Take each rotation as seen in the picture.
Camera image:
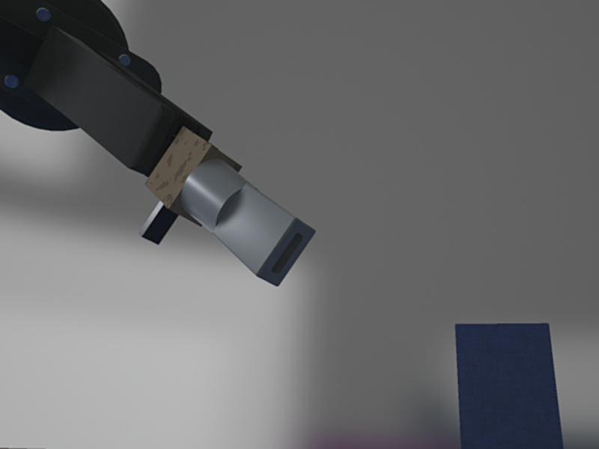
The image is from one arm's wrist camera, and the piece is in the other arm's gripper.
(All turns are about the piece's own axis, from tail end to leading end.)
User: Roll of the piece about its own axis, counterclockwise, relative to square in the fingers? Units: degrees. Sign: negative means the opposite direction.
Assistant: -7
